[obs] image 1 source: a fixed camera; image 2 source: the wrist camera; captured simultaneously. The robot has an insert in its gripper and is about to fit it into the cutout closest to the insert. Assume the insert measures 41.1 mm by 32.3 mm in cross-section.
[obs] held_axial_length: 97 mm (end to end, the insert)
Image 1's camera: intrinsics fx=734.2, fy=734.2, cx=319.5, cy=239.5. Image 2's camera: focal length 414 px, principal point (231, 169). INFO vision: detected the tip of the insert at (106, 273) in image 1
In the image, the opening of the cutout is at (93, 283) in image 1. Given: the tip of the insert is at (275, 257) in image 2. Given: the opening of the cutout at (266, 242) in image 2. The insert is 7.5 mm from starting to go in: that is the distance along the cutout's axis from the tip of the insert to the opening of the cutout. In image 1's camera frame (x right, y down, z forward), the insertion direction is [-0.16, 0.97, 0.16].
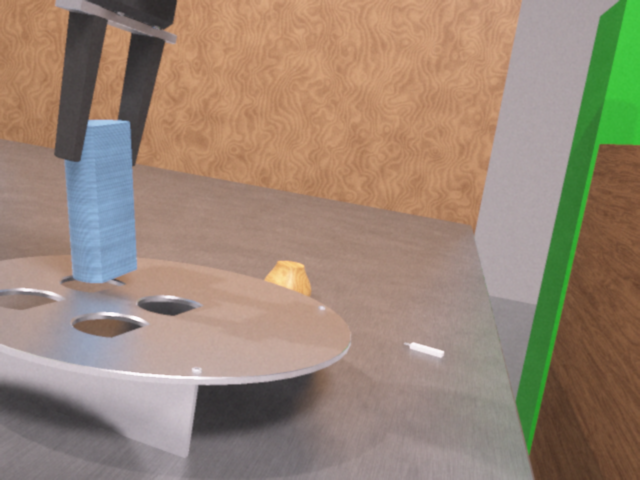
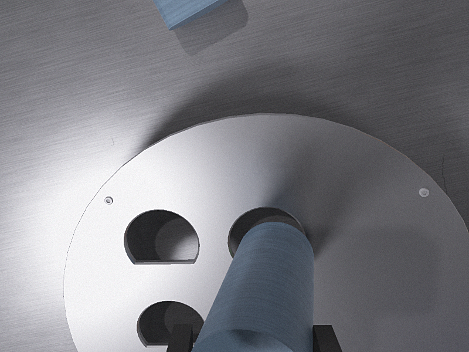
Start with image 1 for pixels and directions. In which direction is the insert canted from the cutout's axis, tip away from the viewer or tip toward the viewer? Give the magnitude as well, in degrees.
3° away
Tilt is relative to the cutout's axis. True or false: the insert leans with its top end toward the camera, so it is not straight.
True
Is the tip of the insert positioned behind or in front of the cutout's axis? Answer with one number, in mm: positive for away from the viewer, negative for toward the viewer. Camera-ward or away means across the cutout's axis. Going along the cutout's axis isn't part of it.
0.5
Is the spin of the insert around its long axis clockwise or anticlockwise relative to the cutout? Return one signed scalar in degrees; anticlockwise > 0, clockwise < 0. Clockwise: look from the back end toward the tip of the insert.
-3
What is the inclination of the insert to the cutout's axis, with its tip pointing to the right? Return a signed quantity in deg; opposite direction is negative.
10
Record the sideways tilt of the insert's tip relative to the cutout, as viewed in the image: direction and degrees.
Right, 10°
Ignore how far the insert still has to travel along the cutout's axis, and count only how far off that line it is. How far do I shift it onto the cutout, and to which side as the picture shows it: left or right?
6.8 mm to the left
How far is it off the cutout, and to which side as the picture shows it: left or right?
6.8 mm to the right
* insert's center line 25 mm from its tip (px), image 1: (103, 236)
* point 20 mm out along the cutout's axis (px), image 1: (97, 253)
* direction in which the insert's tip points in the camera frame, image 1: [-0.01, 0.97, 0.25]
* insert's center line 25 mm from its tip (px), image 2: (270, 279)
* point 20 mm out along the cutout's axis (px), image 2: (267, 261)
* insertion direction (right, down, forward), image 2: [0.06, -0.32, 0.94]
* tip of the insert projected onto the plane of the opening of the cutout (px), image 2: (274, 250)
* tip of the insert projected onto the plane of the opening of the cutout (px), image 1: (104, 284)
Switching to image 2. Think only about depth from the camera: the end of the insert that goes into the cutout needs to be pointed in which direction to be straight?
Toward the camera
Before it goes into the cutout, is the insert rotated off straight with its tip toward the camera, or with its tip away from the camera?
It's rotated with its tip away from the camera.
